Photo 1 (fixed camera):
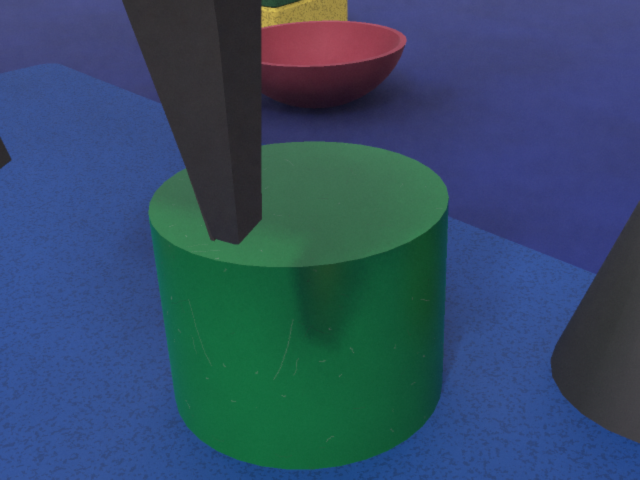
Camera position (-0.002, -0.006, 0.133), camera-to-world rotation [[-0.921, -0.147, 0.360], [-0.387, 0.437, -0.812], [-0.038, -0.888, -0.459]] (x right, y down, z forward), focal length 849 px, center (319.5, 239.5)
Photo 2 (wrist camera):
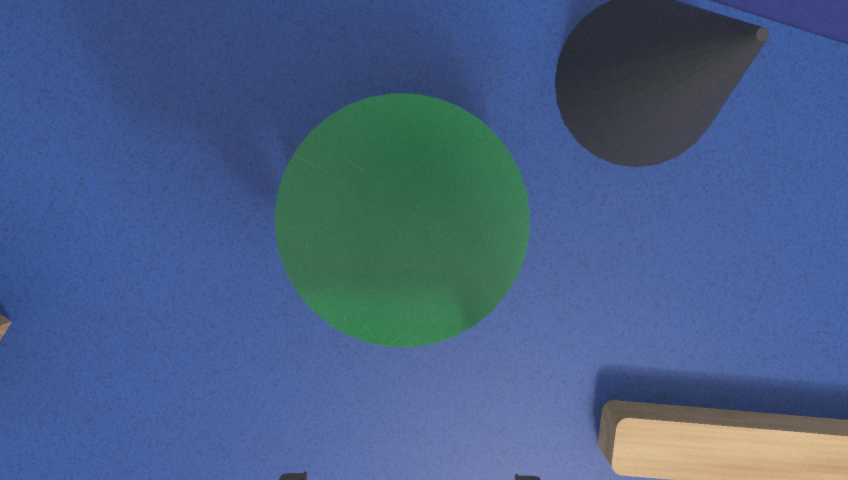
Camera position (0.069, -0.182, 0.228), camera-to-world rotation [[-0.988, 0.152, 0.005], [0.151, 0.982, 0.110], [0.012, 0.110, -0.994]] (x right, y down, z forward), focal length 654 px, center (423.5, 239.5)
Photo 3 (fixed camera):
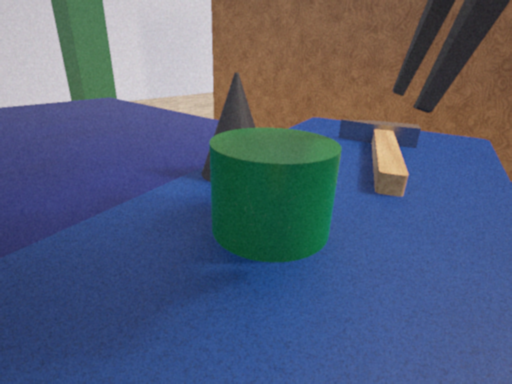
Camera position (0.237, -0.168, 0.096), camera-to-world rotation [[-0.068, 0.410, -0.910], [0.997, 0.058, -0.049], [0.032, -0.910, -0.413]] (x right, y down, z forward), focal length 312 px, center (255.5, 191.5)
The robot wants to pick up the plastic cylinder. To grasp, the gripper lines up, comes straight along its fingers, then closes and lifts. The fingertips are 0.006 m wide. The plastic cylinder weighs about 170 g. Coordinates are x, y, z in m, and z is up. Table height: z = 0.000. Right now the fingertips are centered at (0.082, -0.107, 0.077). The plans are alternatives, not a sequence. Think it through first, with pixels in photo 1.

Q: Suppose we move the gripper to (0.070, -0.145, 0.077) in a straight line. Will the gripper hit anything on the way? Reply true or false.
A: Path of the gripper's tip: (101, 196) to (267, 127)
Height above the table: 0.077 m to 0.077 m
Nothing is in the way.
Answer: false

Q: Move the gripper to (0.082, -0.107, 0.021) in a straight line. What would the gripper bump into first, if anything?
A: Path of the gripper's tip: (101, 196) to (146, 458)
Height above the table: 0.077 m to 0.021 m
Nothing is in the way.
Answer: Nothing
